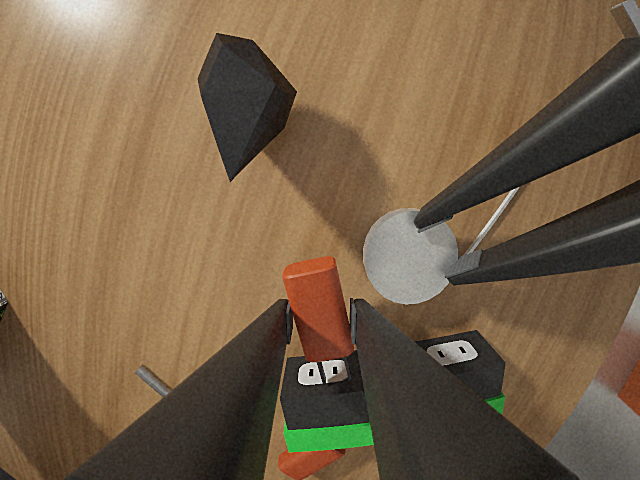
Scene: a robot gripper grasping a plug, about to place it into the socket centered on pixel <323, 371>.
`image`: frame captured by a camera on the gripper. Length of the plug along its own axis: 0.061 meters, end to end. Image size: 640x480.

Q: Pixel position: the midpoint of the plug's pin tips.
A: (337, 379)
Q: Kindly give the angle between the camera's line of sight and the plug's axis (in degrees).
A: 52
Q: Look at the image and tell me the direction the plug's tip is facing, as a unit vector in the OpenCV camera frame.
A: [0.22, 0.95, 0.24]
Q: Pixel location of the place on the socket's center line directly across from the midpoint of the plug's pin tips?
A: (322, 367)
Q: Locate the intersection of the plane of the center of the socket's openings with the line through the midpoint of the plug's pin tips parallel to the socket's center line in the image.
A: (337, 383)
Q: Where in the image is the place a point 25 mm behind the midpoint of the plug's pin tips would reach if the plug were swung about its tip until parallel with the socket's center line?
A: (331, 336)
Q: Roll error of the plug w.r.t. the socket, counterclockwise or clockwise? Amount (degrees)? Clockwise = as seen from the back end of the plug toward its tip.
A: 0°
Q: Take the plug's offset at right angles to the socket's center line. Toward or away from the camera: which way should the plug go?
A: Away from the camera
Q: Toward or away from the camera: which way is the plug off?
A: Toward the camera
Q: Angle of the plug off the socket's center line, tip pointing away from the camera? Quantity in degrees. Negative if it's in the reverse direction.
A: 2
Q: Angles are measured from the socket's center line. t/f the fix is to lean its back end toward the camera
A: false
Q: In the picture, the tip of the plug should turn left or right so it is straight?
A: left
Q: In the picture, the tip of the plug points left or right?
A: right
